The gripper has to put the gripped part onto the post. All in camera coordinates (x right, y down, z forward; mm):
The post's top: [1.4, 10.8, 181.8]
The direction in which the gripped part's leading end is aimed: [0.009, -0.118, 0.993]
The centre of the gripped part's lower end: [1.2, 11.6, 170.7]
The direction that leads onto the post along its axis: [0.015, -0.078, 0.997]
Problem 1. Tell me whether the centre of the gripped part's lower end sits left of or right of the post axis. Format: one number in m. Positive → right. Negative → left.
0.0000

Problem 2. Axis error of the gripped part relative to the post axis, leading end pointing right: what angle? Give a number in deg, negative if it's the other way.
0

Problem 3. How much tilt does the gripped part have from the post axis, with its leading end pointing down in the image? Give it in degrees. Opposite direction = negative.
-2
